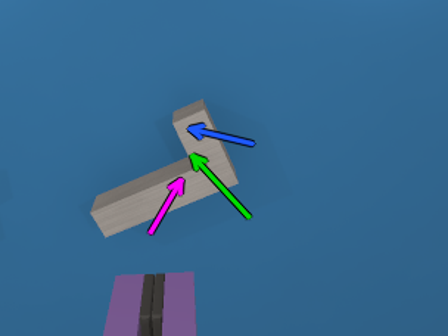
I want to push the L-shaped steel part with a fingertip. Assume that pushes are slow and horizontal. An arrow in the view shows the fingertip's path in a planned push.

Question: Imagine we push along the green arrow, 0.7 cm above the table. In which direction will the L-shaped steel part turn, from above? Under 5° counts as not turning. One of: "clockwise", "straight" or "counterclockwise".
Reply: counterclockwise
